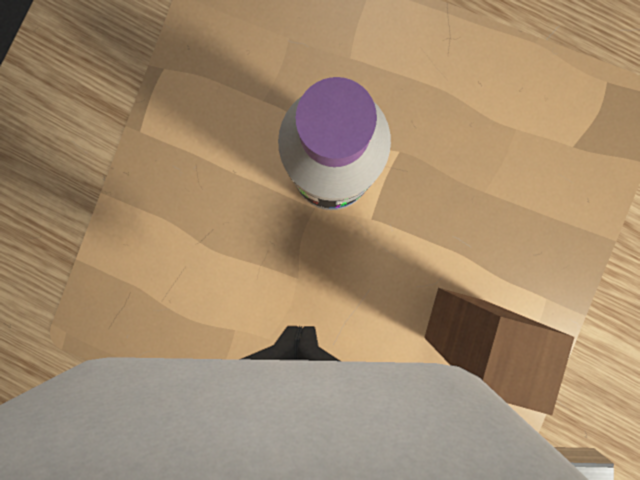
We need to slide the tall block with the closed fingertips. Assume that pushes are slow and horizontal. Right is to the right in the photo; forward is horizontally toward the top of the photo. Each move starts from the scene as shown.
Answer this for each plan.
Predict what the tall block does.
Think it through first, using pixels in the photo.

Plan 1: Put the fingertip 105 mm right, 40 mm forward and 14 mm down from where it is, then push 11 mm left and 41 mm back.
Center of mass: [482, 337]
Path: [541, 254] to [515, 346]
The push is 69 mm up, and the edge of the base is 17 mm past the center of mass.
Tipping takes table friction over about 0.2, and most tables have more.
Answer: It starts to tip over.

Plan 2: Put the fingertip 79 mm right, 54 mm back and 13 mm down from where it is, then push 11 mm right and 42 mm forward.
Center of mass: [482, 337]
Path: [483, 467] to [510, 372]
The push is 71 mm up, and the edge of the base is 17 mm past the center of mass.
Tipping takes table friction over about 0.2, and most tables have more.
Answer: It starts to tip over.
